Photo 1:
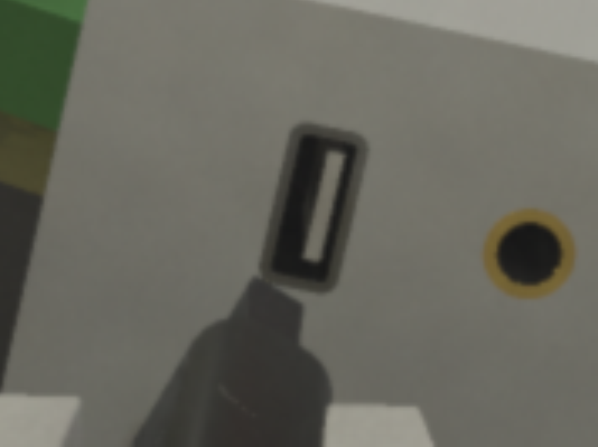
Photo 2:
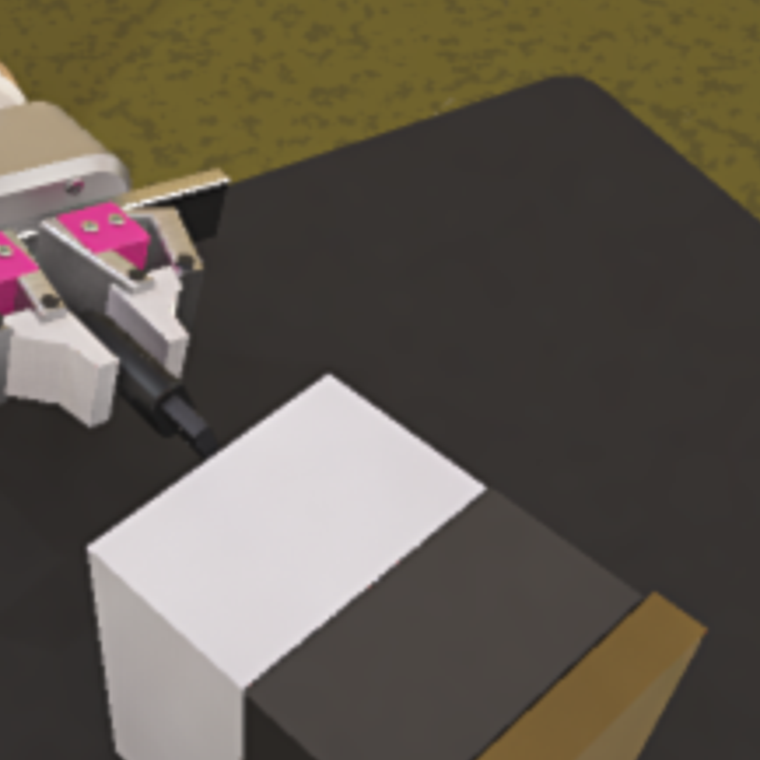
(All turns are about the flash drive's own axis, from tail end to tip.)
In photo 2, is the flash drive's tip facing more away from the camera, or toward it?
toward

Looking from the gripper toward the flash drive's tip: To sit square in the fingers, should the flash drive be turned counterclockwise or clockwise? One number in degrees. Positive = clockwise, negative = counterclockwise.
-30.8

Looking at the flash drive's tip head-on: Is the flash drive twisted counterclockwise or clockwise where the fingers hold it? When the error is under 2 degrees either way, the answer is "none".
counterclockwise

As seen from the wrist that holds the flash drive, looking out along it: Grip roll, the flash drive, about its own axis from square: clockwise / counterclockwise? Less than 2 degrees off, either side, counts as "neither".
clockwise

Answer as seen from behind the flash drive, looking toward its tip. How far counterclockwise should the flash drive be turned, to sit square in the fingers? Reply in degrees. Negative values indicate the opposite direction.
+30.8
